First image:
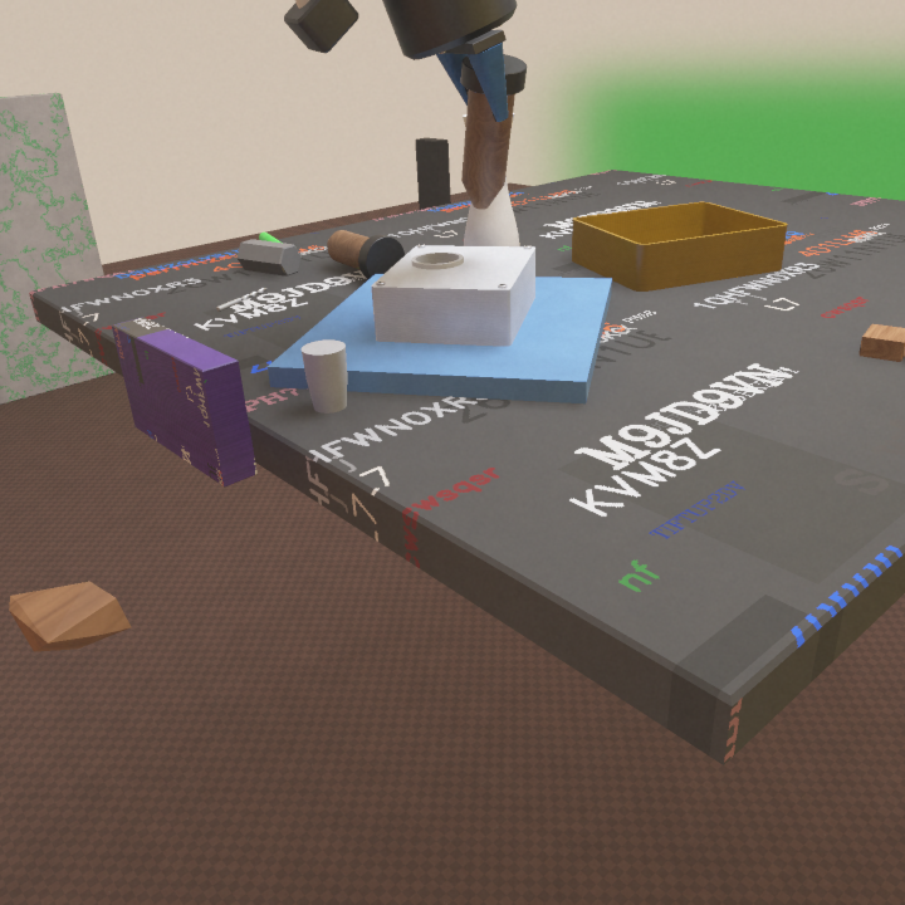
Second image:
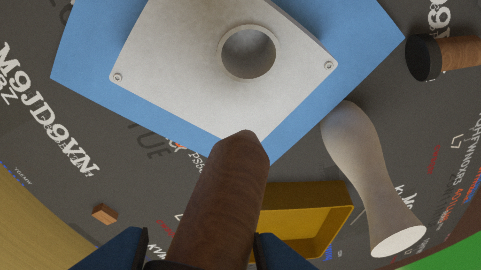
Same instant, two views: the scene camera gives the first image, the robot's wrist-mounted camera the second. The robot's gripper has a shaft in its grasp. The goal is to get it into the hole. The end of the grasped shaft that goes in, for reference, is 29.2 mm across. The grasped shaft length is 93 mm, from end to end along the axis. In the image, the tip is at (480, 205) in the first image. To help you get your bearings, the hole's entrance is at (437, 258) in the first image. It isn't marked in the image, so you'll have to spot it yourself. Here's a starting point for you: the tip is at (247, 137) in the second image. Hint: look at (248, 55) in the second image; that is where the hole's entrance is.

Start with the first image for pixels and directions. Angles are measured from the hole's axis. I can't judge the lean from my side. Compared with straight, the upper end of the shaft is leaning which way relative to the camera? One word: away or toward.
toward
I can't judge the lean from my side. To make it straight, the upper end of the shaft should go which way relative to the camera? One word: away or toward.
away
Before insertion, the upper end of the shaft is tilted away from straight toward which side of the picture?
Right
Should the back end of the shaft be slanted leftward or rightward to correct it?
It should be slanted leftward.
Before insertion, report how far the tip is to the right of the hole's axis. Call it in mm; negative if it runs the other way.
31.1
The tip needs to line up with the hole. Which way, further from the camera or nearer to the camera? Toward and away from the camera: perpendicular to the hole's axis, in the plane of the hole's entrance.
nearer
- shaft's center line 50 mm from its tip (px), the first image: (487, 133)
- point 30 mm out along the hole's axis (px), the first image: (435, 213)
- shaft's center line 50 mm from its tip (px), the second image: (221, 216)
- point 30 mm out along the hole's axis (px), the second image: (254, 80)
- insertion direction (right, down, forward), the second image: [-0.06, -0.65, 0.76]
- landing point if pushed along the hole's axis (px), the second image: (243, 103)
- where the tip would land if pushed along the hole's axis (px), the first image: (482, 252)
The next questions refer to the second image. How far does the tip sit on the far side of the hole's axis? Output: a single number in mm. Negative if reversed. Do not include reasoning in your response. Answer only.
31.8
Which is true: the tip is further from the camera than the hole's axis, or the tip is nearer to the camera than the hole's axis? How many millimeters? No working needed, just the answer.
further, 31.8 mm
